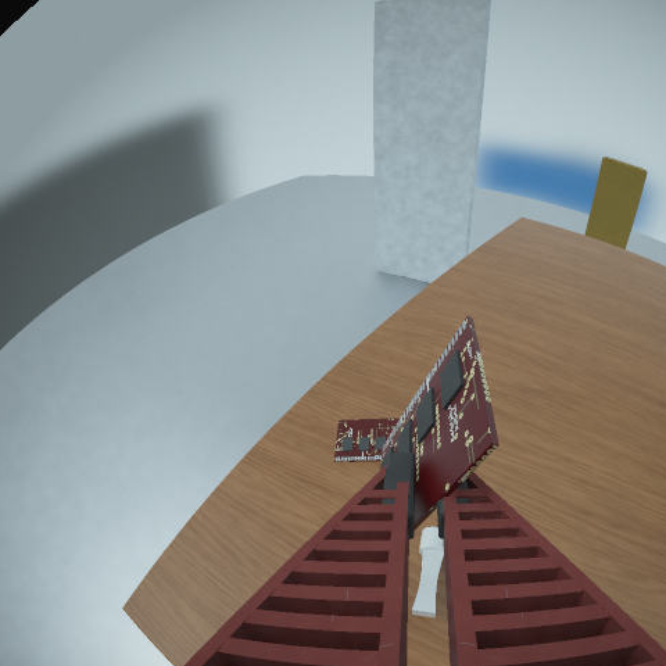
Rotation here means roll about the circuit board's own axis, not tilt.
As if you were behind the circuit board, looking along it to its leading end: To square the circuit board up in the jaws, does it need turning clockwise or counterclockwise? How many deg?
27 degrees counterclockwise

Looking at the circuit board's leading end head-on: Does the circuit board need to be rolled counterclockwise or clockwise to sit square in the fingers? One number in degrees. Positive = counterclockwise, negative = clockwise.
-27

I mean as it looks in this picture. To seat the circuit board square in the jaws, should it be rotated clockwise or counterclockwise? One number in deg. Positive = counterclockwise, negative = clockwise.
27
